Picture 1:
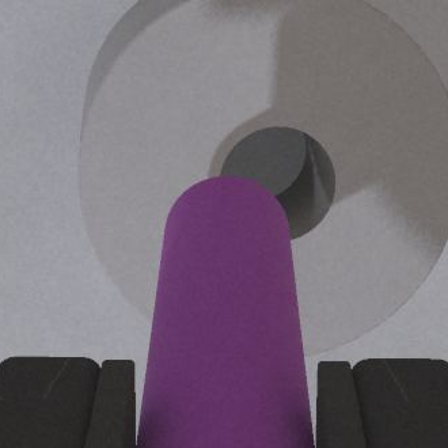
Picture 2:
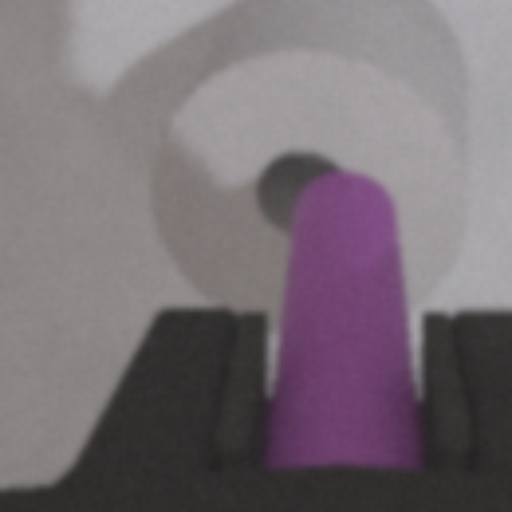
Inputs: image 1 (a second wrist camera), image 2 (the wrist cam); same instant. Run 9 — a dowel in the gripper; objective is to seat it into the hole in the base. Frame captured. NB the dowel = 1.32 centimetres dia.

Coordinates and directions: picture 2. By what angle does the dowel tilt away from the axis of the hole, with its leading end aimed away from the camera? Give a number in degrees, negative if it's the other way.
+8

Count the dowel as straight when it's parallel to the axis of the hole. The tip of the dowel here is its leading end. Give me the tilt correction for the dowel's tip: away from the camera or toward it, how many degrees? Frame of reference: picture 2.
Toward the camera, 8°

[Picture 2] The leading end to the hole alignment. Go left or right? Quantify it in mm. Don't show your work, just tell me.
6.0 mm left

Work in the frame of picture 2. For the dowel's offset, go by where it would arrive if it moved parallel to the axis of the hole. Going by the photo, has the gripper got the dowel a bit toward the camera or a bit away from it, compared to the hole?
A bit toward the camera, 4.2 mm.

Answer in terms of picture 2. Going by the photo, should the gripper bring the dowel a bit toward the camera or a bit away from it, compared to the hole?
A bit away from the camera, 4.2 mm.

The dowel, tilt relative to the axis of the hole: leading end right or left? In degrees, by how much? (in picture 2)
4° left

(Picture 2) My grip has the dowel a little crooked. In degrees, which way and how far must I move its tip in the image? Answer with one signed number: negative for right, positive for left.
-4°
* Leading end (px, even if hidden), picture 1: x=227, y=232
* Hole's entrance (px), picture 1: x=277, y=184
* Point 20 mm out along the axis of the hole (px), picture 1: x=302, y=223
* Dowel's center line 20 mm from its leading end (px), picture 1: x=226, y=309
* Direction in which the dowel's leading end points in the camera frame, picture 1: [-0.01, -0.25, 0.97]
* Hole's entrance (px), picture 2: x=304, y=195
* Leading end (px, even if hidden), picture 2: x=345, y=217
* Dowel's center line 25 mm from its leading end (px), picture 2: x=345, y=304
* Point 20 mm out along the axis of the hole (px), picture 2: x=283, y=271
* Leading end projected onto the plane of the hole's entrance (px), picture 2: x=353, y=178
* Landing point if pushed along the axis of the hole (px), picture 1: x=218, y=210
